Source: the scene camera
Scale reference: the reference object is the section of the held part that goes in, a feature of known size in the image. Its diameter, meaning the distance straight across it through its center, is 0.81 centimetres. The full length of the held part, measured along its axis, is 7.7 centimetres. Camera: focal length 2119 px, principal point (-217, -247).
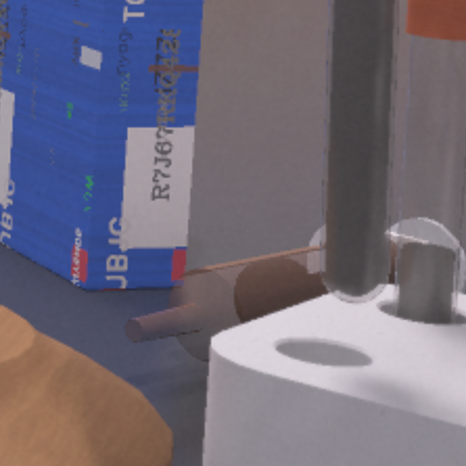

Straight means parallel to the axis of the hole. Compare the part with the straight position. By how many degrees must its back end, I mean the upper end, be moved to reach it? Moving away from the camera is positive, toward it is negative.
+8°

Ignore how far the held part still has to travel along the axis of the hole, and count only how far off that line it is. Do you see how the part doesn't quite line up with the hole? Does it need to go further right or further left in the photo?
It needs to go further left.

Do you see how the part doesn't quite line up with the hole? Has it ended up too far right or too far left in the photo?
It's ended up too far right.

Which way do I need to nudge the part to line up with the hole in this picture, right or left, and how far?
Left, 3 mm

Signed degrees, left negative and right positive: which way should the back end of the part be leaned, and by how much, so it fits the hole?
+2°

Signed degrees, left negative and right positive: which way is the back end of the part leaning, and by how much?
-2°

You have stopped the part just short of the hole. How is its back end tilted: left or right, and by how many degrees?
Left, 2°

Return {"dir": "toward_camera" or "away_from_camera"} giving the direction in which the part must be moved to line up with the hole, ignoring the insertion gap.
{"dir": "away_from_camera"}

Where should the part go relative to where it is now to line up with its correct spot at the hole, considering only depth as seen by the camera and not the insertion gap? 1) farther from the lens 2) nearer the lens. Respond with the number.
1

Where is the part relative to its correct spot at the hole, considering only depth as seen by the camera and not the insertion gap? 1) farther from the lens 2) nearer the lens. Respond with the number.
2
